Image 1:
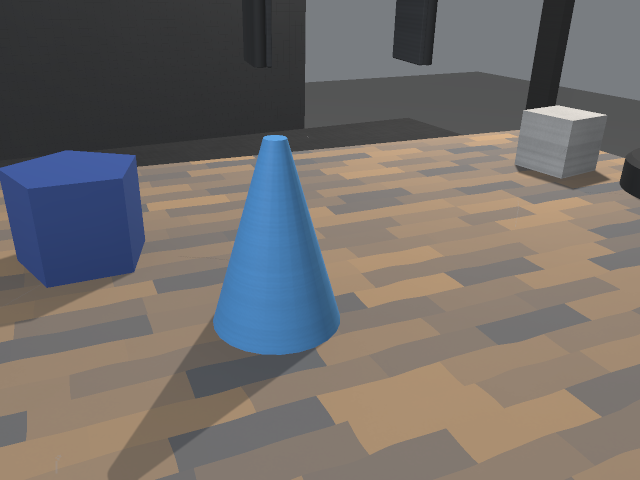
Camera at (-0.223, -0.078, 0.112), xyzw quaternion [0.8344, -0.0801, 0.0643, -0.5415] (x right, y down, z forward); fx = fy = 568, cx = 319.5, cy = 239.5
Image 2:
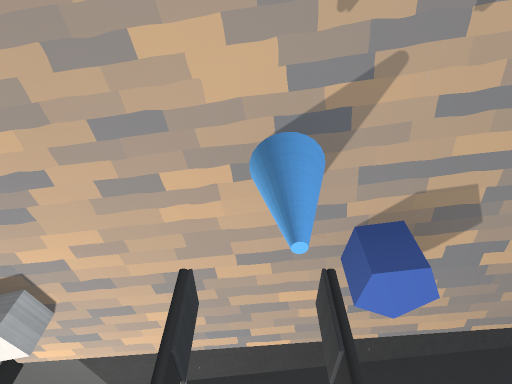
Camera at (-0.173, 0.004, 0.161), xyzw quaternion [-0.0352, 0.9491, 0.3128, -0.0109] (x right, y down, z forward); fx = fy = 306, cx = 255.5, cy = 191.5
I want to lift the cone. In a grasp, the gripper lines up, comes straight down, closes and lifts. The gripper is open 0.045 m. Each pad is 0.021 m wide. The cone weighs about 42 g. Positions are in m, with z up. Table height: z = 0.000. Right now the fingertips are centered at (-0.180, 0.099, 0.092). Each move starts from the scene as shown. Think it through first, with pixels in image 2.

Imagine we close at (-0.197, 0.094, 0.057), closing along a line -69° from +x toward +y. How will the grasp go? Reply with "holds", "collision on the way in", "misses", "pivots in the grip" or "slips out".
Open fingertips: (283, 178) and (305, 250)
Their height above the table: 0.057 m
Way in: clear.
The fingers overlap it by 0.011 m from their tips.
Width at the pads: 0.013 m
Once gripped, the pads press on it about 15° from head-on.
Weight: about 42 g
Center of mass: (290, 185), 0.000 m horizontally from the middle of where it's gripped
The pads can hold that.
Answer: holds

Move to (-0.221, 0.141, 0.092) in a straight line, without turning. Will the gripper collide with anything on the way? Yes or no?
Path of the gripper's tip: (257, 286) to (340, 348)
Height above the table: 0.092 m to 0.092 m
Nothing is in the way.
Answer: No

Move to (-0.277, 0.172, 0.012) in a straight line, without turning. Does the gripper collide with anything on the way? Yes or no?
Path of the gripper's tip: (257, 286) to (381, 263)
Height above the table: 0.092 m to 0.012 m
After 0.091 m, a finger hits the pentagonal block at (386, 279).
Answer: Yes

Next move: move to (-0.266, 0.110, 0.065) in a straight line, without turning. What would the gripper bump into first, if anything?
Path of the gripper's tip: (257, 286) to (437, 262)
Height above the table: 0.092 m to 0.065 m
Nothing is in the way.
Answer: Nothing

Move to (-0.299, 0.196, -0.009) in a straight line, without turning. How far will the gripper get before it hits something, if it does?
Path of the gripper's tip: (257, 286) to (389, 264)
Height above the table: 0.092 m to -0.009 m
After 0.091 m, a finger hits the pentagonal block at (382, 281).
Answer: About 0.091 m

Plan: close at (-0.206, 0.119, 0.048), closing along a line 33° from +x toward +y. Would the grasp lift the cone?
Open fingertips: (265, 256) and (344, 227)
Their height above the table: 0.048 m
Way in: clear.
The fingers overlap it by 0.006 m from their tips.
They only catch its edge, so the first finger pushes it aside.
Answer: No

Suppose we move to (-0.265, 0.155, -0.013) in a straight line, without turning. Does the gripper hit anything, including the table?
Path of the gripper's tip: (257, 286) to (362, 222)
Height above the table: 0.092 m to -0.013 m
After 0.101 m, a finger hits the pentagonal block at (393, 271).
Answer: Yes.

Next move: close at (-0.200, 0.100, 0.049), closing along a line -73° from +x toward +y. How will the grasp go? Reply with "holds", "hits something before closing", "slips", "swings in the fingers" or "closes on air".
Open fingertips: (291, 179) and (304, 248)
Their height above the table: 0.049 m
Way in: clear.
The fingers overlap it by 0.018 m from their tips.
Width at the pads: 0.017 m
Once gripped, the pads press on it about 15° from head-on.
Weight: about 42 g
Center of mass: (290, 185), 0.000 m horizontally from the middle of where it's gripped
The pads can hold that.
Answer: holds
